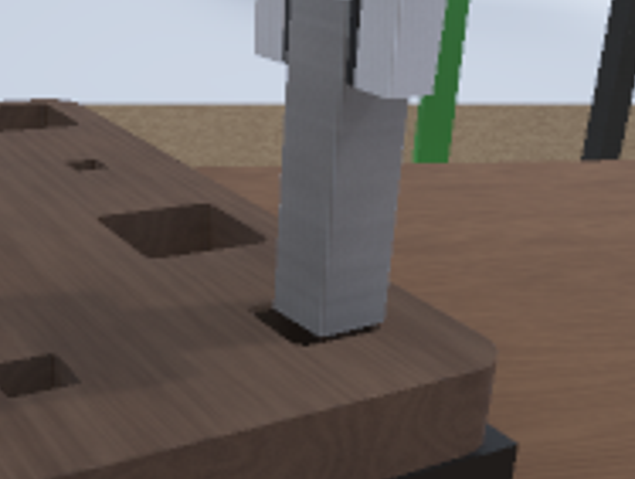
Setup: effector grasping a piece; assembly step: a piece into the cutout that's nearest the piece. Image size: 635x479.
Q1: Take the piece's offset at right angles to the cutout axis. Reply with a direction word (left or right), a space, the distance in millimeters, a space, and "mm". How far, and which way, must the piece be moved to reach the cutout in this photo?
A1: left 3 mm
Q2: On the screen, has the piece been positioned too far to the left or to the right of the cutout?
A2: It has been positioned too far to the right.
